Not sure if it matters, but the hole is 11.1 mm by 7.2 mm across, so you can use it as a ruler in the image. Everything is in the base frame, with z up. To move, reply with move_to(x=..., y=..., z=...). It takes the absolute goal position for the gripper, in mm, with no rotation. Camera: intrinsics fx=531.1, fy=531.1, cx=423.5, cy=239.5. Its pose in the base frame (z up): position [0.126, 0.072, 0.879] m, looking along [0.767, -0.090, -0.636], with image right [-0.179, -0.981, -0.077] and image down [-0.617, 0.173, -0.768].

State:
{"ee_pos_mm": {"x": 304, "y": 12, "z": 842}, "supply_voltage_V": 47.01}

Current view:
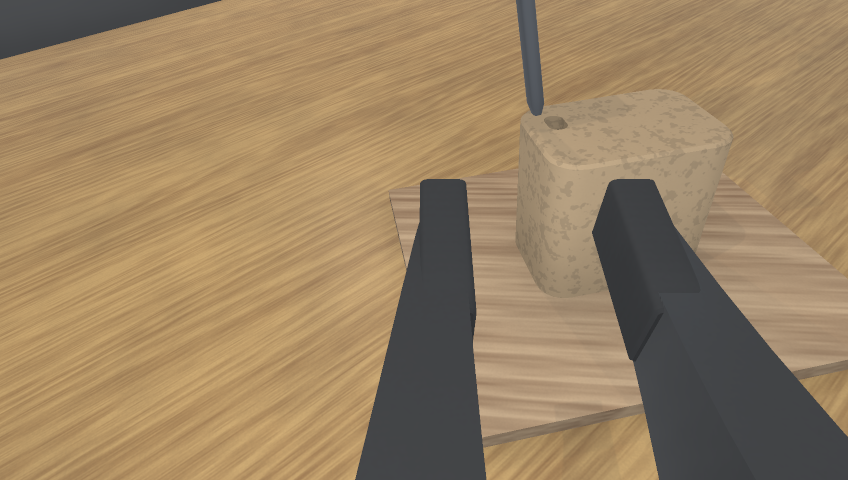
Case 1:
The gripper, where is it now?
{"x": 304, "y": 12, "z": 842}
